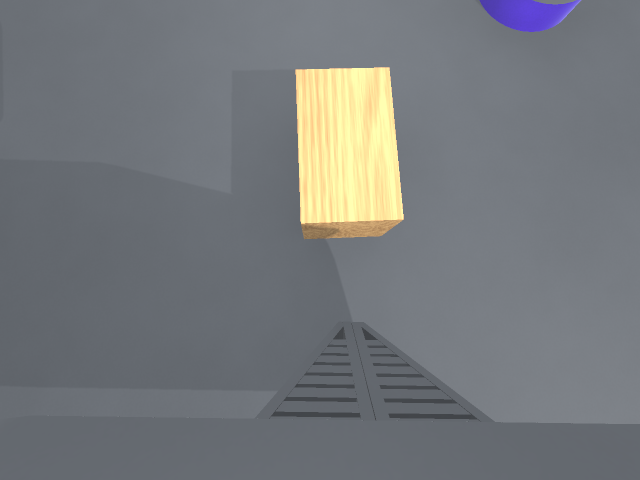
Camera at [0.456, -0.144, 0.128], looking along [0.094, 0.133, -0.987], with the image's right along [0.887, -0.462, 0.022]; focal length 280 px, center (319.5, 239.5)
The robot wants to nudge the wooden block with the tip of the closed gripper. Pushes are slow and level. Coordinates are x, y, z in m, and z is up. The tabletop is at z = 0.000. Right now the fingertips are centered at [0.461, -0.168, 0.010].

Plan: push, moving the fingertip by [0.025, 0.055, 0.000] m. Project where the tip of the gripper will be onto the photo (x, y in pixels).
[341, 190]

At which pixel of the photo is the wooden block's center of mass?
[342, 161]

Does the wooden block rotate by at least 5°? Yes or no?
No

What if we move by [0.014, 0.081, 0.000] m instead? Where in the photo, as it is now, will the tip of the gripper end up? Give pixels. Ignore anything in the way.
[291, 152]

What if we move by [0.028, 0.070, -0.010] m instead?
[329, 167]

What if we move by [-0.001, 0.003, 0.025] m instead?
[353, 341]

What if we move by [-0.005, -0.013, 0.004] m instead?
[357, 372]

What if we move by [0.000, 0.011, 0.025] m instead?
[344, 315]

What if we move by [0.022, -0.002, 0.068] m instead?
[520, 347]

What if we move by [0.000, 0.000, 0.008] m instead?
[353, 337]
